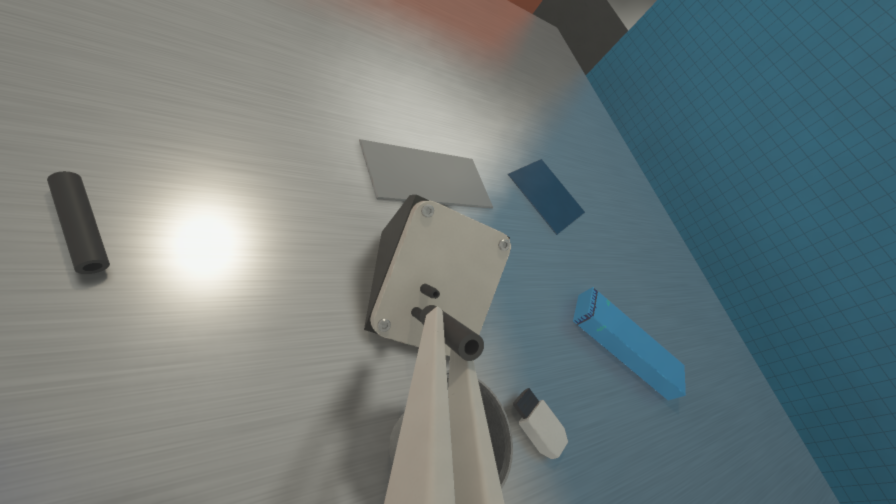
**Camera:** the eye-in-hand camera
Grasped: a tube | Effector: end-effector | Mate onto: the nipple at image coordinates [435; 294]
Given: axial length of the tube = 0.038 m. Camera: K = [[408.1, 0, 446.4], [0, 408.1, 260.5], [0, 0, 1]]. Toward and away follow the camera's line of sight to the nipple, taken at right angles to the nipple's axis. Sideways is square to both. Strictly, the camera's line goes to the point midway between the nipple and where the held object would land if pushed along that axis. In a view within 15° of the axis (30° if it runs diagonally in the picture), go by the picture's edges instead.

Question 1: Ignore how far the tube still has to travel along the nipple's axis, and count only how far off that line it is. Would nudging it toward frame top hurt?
No
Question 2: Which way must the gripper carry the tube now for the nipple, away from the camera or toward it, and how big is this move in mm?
Away from the camera, 1 mm.
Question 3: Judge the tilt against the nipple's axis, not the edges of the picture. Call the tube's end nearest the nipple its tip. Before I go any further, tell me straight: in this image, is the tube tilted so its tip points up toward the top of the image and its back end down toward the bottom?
Yes
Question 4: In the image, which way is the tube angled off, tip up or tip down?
Tip up
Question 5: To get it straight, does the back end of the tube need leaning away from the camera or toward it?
Toward the camera
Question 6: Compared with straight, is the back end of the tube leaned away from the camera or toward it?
Away from the camera
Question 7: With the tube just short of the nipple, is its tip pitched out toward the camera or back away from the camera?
Out toward the camera
